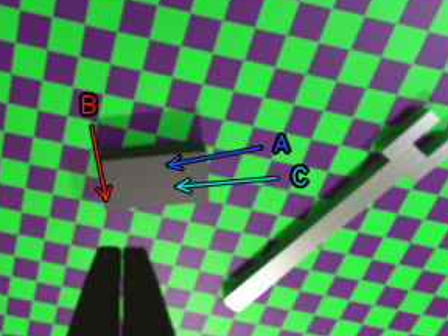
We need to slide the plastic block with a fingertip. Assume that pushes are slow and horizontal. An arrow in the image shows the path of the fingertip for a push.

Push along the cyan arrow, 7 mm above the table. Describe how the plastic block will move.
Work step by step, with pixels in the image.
The push goes from (277, 178) to (177, 186).
In the image, it goes mostly left.
The center of mass is at (153, 175).
The push's line passes below the center of mass.
Pushing left, below the center of mass, turns it clockwise.
Answer: It slides, and turns clockwise by about 15° (seen from above).
